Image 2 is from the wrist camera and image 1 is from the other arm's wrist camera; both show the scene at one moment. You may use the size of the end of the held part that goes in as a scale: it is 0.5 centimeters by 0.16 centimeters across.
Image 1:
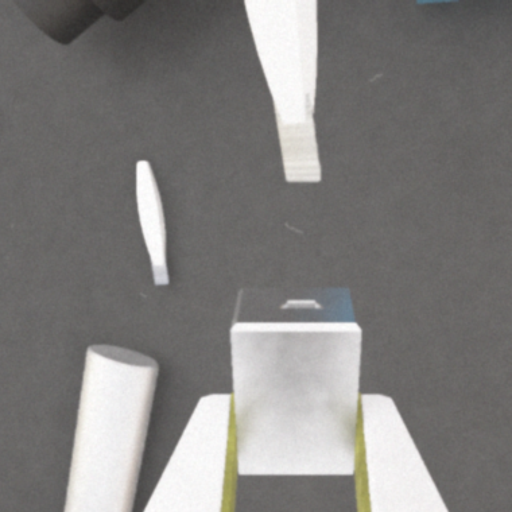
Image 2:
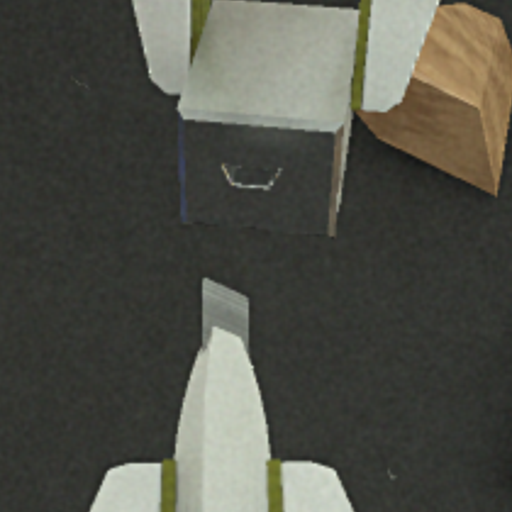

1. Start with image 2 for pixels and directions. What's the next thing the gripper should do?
Tilt the held part's tail end 8° left and 3° farther from the camera, pivoting on its tip. Roll it 30° counterclockwise, as seen from its tail end. Shift the held part 2 mm closer to the camera. Then guide it straight in.
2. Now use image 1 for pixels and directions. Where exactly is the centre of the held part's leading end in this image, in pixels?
(306, 179)
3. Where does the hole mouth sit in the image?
(301, 304)
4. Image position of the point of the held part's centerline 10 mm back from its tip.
(294, 94)
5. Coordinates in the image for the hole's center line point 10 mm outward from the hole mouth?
(301, 232)
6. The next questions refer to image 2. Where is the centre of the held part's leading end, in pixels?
(221, 292)
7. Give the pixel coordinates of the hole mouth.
(250, 177)
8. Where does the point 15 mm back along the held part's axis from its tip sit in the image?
(221, 399)
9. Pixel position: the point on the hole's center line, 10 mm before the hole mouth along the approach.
(237, 235)
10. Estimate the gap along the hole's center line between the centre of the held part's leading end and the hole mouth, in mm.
16
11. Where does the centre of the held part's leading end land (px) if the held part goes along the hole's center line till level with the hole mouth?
(244, 193)
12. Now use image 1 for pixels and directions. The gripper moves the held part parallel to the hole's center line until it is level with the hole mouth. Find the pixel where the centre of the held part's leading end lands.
(305, 298)
